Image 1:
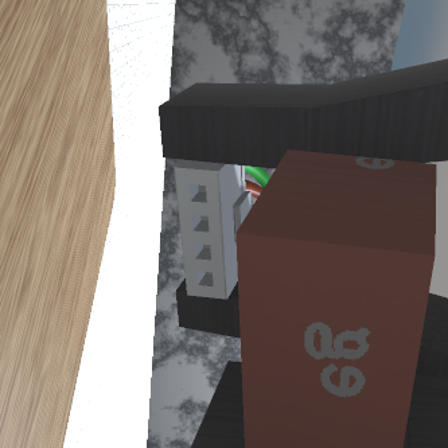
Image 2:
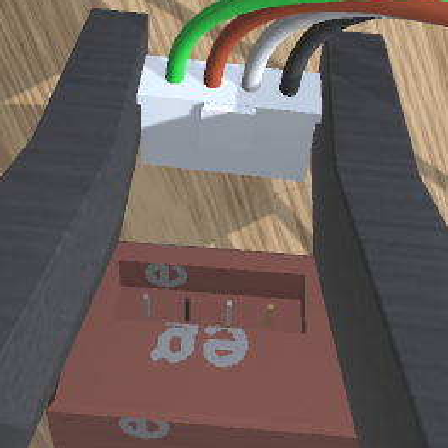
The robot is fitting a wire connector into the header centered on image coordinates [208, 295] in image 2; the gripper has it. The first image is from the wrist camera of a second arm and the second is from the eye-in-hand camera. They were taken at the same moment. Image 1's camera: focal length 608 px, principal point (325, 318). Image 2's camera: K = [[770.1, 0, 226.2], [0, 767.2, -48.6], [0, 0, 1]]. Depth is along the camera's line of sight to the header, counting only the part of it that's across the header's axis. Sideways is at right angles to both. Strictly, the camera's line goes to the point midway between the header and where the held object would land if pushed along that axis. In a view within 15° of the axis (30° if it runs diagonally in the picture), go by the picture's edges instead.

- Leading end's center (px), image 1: (201, 237)
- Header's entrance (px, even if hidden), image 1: (331, 251)
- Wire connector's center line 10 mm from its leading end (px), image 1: (217, 217)
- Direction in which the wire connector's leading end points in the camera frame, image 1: [-0.15, 0.53, -0.84]
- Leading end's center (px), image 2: (225, 154)
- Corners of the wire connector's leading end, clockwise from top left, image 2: (150, 126), (304, 143), (304, 183), (141, 165)
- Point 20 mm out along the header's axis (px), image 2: (210, 205)
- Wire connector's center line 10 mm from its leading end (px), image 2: (228, 112)
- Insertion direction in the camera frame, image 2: [-0.03, 0.83, 0.56]
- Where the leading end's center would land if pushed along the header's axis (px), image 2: (224, 156)
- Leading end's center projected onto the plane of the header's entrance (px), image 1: (200, 239)

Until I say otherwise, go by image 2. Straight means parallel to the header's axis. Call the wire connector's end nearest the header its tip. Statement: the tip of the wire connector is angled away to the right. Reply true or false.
false

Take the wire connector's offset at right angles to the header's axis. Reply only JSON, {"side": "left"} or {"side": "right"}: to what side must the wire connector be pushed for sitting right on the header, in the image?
{"side": "left"}

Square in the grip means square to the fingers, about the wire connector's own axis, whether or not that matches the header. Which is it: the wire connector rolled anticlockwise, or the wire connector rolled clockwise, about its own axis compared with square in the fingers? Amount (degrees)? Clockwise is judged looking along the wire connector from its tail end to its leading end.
1.1° clockwise

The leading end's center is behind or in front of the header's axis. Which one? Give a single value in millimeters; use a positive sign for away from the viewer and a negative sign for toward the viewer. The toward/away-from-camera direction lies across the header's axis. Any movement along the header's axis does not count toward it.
+25

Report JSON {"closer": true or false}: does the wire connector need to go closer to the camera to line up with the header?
{"closer": true}

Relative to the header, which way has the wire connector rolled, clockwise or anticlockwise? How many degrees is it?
1.1° clockwise

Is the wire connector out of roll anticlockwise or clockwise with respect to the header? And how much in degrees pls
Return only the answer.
1.1° clockwise
